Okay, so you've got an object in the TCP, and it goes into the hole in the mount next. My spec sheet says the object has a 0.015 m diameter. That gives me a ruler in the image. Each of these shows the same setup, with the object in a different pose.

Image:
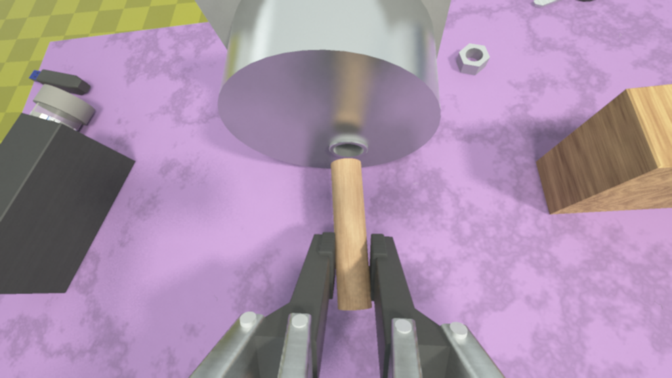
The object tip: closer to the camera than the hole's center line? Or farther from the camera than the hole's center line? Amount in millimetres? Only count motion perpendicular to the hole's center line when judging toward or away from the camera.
closer, 1.6 mm
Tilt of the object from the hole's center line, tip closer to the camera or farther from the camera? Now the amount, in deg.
closer, 2.5 degrees
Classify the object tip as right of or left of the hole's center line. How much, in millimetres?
left, 1.1 mm
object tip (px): [345, 163]
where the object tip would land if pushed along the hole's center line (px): [346, 149]
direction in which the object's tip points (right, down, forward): [-0.05, -0.96, 0.27]

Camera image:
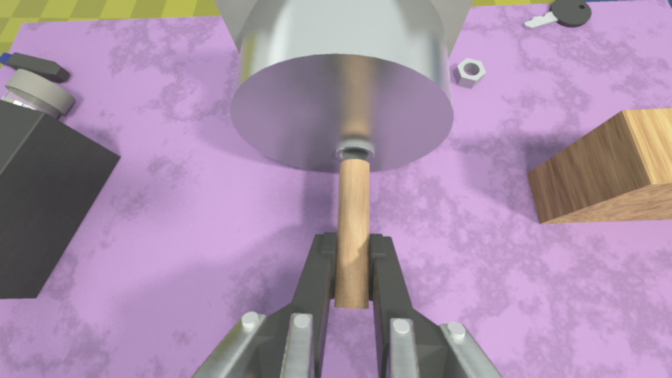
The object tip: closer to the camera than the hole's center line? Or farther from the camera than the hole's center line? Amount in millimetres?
0.0 mm
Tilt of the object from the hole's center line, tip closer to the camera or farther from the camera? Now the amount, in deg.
0.0 degrees
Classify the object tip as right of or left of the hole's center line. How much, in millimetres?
0.0 mm
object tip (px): [354, 165]
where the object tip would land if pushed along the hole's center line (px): [354, 155]
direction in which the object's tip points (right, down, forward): [0.04, -0.94, 0.33]
